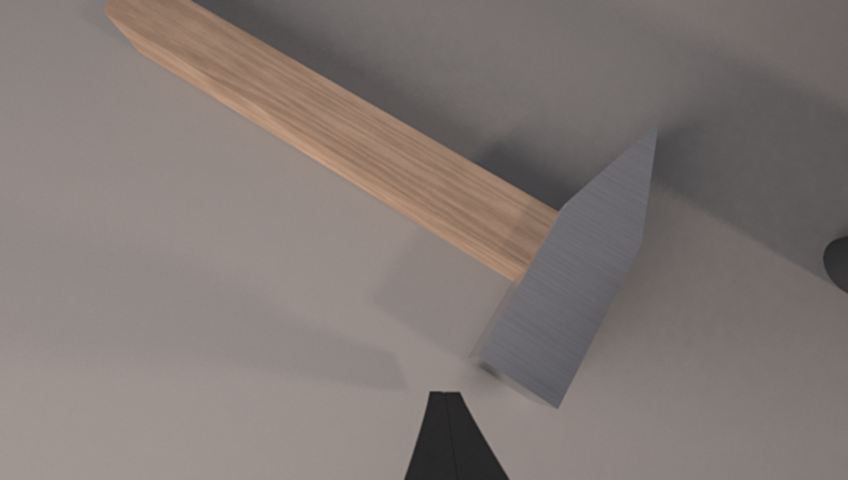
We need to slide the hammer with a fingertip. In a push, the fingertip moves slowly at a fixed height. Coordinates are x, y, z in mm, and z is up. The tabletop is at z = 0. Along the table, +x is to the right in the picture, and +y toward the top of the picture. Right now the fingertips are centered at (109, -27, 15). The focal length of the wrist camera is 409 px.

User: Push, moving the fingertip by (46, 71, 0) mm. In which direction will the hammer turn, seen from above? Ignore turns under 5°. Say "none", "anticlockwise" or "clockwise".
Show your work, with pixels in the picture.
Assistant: The push goes from (444, 405) to (551, 220).
In the picture, it goes mostly up.
The center of mass is at (535, 254).
The push's line passes through the center of mass.
Pushing up, through the center of mass, slides it with almost no turn.
Answer: none

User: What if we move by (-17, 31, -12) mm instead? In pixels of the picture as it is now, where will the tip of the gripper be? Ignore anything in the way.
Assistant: (399, 321)

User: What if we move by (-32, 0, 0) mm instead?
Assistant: (355, 405)

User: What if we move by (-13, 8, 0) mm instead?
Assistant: (409, 380)

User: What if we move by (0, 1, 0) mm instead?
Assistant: (444, 403)

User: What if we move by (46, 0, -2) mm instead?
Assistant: (569, 404)
